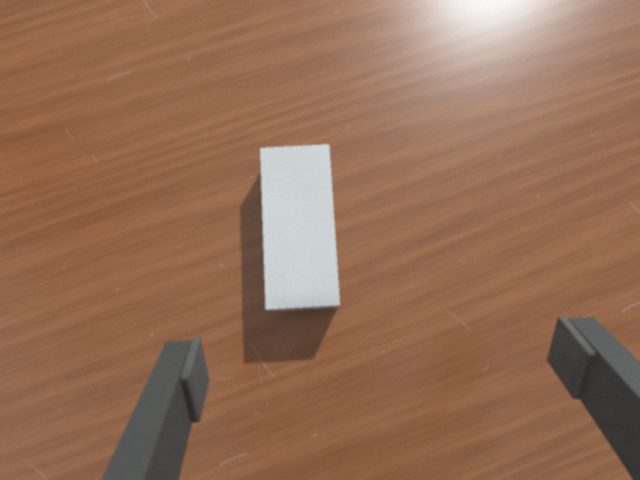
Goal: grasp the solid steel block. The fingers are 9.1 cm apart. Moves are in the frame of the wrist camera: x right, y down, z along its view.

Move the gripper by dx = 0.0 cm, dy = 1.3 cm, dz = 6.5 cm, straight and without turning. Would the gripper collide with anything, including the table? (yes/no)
yes

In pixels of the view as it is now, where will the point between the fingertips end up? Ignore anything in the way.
[357, 343]

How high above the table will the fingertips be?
-2.2 cm

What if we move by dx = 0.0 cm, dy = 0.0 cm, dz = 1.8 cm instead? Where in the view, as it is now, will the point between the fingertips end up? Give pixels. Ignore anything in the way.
[371, 334]

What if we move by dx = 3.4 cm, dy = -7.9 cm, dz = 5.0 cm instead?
[452, 104]
